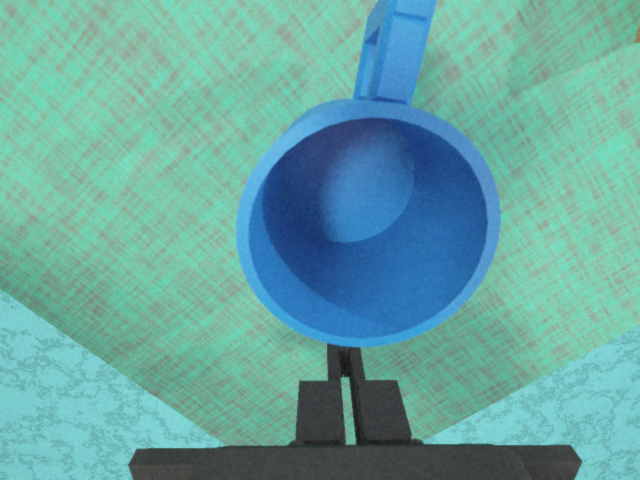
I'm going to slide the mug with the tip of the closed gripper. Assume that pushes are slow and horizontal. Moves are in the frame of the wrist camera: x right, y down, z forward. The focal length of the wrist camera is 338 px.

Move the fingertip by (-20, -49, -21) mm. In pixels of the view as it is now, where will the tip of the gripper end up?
(295, 236)

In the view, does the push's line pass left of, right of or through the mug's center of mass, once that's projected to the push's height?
Left of it

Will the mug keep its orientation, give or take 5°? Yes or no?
No
